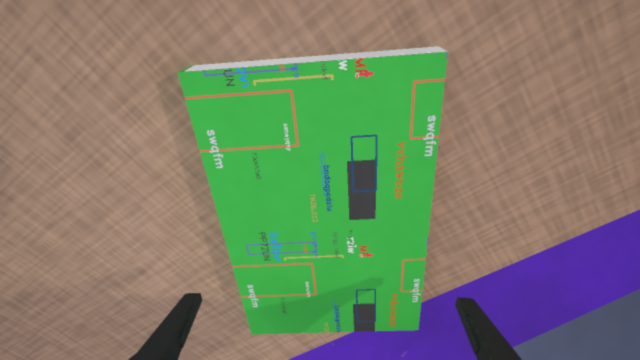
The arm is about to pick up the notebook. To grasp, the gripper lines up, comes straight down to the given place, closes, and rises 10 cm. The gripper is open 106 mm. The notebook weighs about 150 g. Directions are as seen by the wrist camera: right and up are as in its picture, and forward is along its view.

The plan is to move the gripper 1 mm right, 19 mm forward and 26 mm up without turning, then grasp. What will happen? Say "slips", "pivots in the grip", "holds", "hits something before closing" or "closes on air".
holds
